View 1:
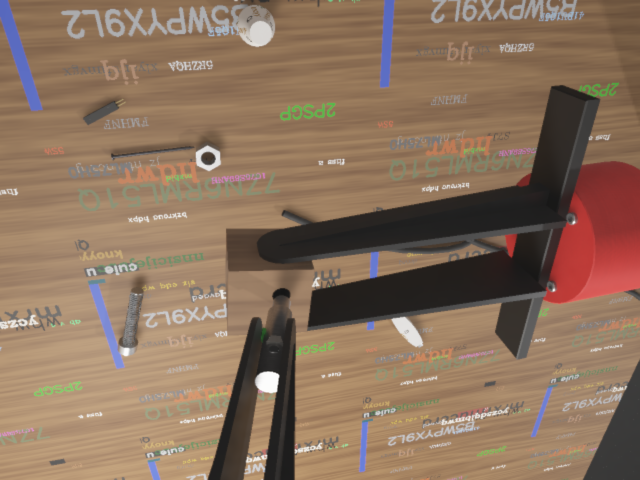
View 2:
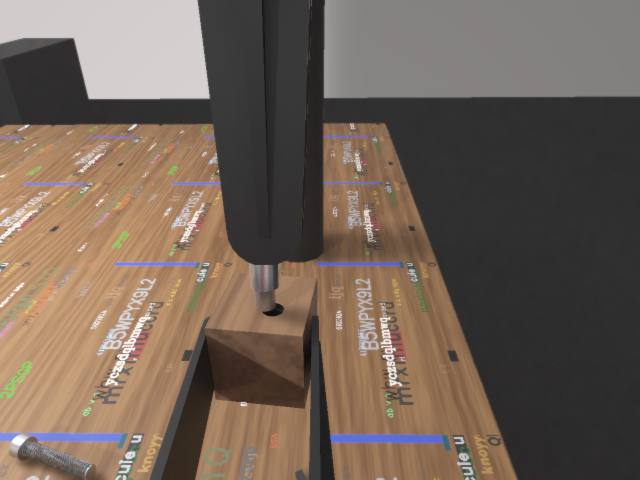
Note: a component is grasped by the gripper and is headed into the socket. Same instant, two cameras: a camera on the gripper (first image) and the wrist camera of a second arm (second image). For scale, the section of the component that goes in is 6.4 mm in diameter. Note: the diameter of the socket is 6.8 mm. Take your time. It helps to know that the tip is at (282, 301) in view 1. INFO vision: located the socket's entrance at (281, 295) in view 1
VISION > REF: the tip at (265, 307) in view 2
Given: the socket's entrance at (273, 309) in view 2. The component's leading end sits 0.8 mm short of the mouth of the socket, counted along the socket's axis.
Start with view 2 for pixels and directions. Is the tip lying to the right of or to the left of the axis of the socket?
Left
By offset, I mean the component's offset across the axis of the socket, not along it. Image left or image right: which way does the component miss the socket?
Image left
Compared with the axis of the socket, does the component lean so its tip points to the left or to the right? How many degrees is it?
Left, 1°
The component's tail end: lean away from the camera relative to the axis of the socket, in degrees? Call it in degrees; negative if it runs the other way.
+13
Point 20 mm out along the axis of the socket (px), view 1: (288, 332)
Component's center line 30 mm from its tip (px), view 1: (272, 362)
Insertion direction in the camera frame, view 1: [-0.19, -0.51, 0.84]
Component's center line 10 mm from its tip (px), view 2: (264, 277)
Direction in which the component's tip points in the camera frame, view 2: [0.01, 0.96, 0.28]
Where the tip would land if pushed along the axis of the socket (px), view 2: (265, 309)
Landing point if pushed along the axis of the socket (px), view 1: (281, 300)
